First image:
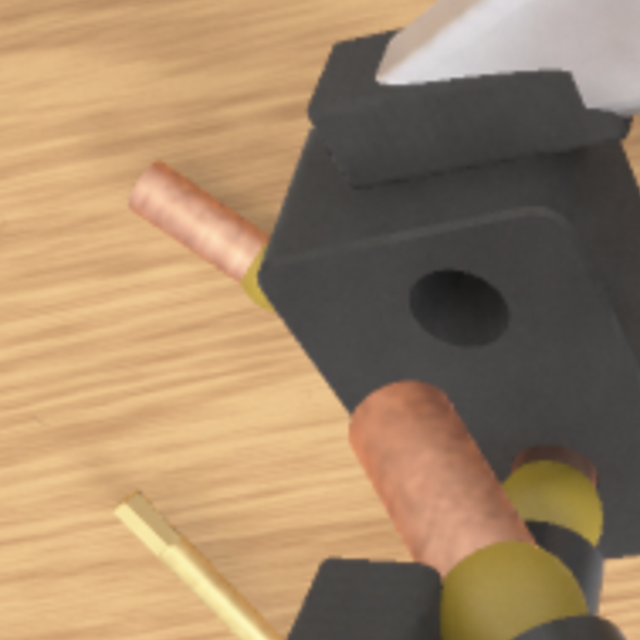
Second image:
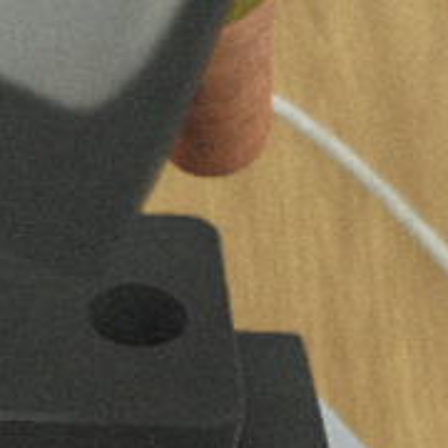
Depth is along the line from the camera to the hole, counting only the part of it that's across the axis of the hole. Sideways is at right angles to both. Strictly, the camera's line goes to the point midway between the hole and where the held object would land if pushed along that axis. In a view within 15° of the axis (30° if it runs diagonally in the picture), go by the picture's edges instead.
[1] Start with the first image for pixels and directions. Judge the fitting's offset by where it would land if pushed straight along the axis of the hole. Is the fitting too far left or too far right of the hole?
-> left
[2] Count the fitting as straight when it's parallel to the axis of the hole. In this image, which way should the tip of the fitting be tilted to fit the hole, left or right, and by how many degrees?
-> Right, 30.7 degrees
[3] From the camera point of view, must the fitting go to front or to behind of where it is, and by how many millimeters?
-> To behind, 3.6 mm
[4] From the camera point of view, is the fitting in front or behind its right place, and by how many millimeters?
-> In front, 3.6 mm
